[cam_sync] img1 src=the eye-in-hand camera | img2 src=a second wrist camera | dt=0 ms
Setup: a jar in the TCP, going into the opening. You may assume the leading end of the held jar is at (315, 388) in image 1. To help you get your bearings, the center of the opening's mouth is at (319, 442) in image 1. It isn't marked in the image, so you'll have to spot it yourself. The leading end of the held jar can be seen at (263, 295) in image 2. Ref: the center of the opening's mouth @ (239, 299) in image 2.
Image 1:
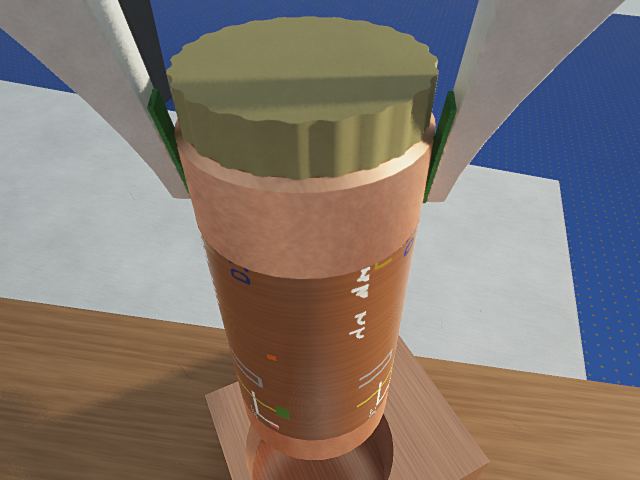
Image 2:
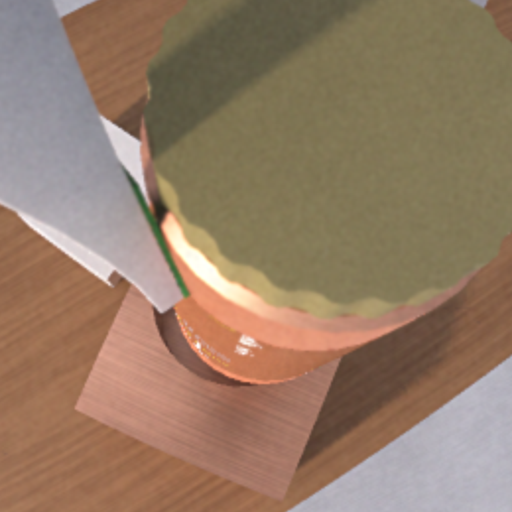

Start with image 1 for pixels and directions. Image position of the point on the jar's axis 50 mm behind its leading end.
(312, 319)
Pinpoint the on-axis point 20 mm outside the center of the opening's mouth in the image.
(320, 424)
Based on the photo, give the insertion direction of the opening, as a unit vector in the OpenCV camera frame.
[-0.03, 0.72, 0.69]
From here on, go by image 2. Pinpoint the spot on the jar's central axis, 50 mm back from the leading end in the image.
(278, 261)
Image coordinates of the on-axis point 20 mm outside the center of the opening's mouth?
(239, 289)
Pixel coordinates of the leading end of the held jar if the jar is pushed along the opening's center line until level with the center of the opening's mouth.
(258, 312)
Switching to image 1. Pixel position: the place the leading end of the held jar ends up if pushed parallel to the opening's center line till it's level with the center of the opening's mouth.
(314, 423)
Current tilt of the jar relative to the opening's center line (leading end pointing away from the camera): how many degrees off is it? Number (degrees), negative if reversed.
-1
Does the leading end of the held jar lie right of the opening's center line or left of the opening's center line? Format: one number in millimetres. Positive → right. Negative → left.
-3.0
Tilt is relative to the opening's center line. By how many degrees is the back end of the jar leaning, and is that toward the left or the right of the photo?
2°, toward the left.
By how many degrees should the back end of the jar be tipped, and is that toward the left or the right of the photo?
2°, toward the right.
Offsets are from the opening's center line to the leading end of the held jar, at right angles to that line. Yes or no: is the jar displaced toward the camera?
No
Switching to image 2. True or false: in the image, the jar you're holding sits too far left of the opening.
False
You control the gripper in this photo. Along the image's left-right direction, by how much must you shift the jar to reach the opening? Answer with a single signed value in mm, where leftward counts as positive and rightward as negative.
+8.1 mm
